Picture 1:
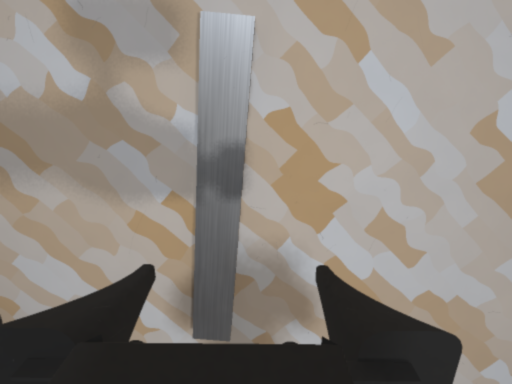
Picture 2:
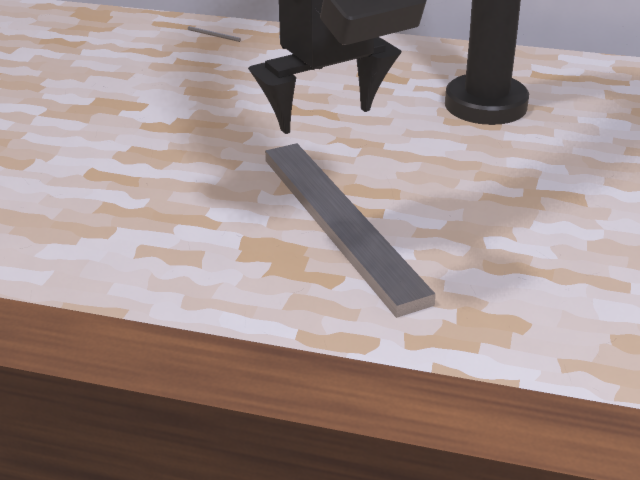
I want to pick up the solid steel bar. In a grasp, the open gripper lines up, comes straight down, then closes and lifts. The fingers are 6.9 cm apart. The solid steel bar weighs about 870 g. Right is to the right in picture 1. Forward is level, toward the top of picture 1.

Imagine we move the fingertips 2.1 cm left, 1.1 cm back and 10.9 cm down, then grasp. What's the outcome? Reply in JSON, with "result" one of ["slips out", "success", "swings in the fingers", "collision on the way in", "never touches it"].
{"result": "success"}

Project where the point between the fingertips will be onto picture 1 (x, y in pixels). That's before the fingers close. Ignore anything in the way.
(220, 204)

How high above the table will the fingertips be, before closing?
0.7 cm
